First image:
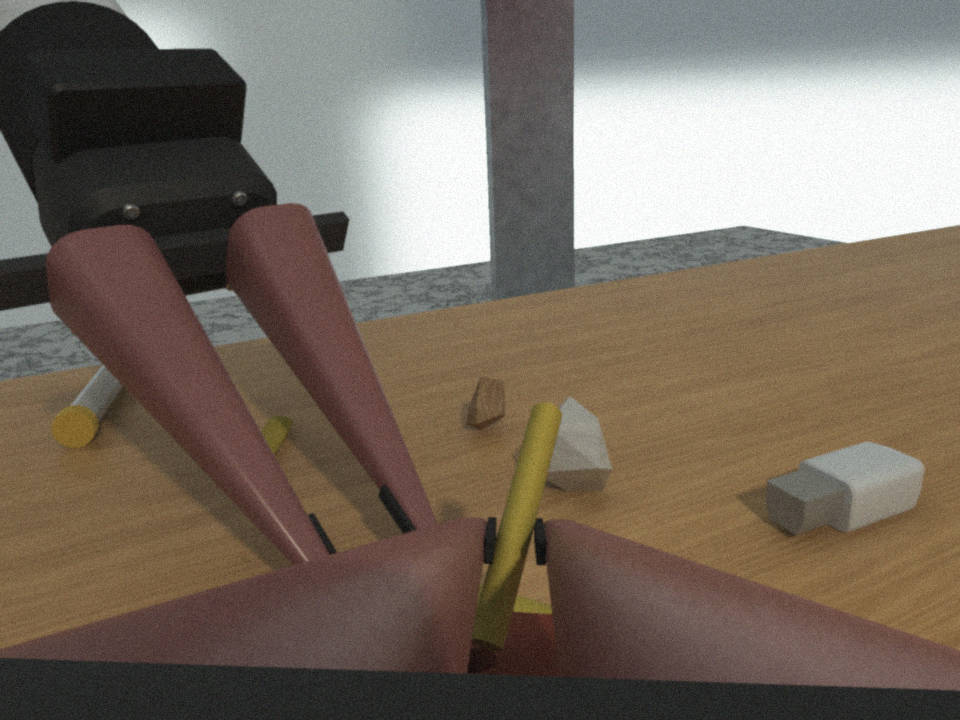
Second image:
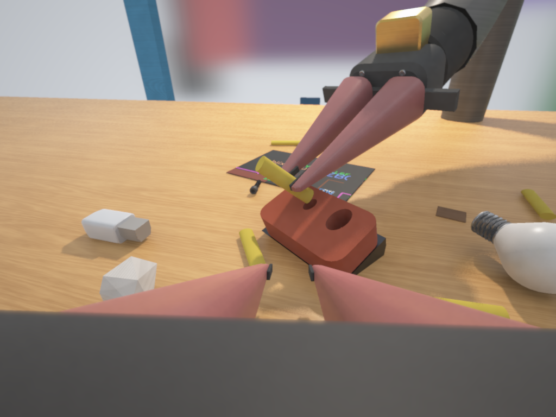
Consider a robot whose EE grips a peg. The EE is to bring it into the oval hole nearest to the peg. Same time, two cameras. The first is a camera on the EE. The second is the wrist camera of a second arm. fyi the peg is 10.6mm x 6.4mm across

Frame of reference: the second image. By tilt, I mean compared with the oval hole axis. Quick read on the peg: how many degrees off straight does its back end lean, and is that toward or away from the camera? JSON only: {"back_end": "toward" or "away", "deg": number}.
{"back_end": "toward", "deg": 8}

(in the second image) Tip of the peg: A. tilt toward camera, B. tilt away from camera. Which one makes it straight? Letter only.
A

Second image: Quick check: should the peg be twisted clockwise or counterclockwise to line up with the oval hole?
clockwise

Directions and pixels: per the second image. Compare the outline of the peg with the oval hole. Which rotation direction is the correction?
Clockwise

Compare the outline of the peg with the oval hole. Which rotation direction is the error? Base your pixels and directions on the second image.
Counterclockwise

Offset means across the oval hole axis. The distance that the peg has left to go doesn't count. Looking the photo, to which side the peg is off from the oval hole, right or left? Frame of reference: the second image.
Right

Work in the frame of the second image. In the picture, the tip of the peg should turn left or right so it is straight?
left

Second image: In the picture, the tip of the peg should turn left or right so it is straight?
left

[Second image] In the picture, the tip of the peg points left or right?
right

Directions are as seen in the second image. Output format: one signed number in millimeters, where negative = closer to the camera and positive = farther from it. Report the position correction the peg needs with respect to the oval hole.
-4

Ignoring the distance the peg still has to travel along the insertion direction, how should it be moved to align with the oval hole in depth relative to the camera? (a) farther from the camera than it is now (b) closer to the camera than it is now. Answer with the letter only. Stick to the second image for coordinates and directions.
b

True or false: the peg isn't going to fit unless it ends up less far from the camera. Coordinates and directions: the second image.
True
